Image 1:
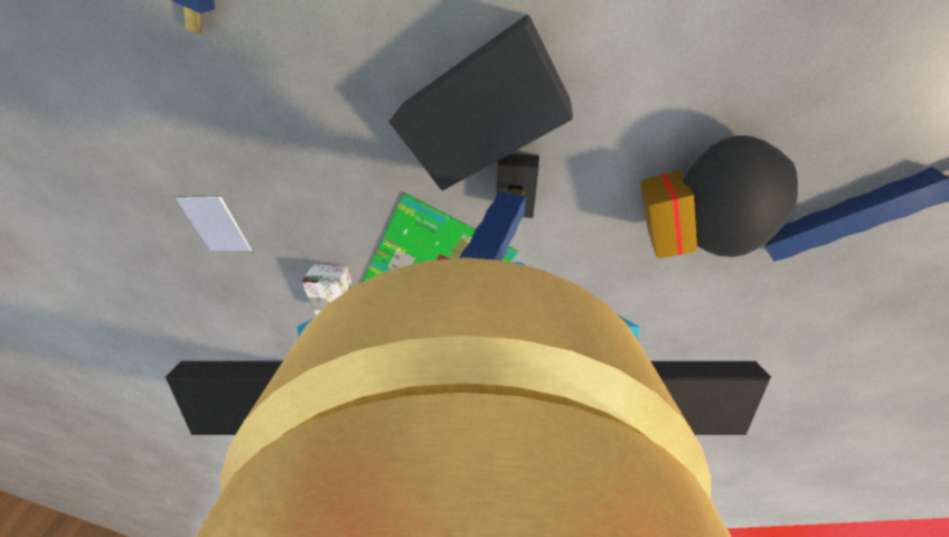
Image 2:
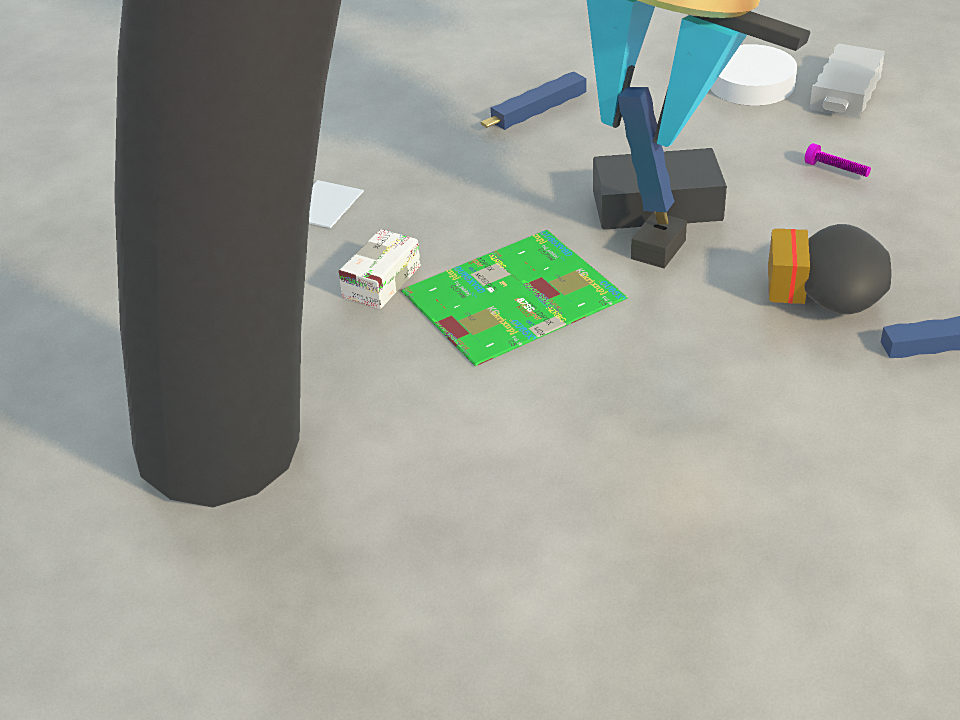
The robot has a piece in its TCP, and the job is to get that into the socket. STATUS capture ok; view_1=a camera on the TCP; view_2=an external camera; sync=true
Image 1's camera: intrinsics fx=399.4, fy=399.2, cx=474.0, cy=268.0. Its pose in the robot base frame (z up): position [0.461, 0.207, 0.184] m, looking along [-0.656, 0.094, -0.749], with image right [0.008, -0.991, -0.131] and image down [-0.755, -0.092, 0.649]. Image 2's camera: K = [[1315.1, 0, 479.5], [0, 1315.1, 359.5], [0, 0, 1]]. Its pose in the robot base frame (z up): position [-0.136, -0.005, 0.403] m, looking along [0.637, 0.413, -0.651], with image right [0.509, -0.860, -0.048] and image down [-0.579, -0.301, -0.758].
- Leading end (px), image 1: (517, 190)
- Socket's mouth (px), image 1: (515, 188)
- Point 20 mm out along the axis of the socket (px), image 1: (512, 212)
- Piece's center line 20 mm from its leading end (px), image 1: (504, 215)
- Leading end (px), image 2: (663, 223)
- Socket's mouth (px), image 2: (660, 227)
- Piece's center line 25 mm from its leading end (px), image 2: (653, 180)
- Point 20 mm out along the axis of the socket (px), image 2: (661, 193)
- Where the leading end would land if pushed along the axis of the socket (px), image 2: (662, 227)
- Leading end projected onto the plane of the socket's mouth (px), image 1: (518, 188)
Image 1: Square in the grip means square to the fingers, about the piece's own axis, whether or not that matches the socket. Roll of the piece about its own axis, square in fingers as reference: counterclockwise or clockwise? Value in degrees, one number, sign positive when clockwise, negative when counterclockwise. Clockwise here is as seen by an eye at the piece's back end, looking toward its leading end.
-1
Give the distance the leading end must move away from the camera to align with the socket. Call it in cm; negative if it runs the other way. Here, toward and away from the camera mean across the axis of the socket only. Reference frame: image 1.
0.03
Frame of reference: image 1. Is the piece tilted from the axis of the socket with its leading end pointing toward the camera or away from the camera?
Toward
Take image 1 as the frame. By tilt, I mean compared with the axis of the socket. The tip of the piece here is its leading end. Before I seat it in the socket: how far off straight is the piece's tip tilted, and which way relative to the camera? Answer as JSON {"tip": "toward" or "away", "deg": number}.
{"tip": "toward", "deg": 4}
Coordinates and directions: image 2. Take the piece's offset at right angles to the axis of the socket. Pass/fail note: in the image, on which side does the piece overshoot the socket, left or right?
Right
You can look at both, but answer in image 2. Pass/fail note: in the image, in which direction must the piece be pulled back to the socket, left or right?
Left
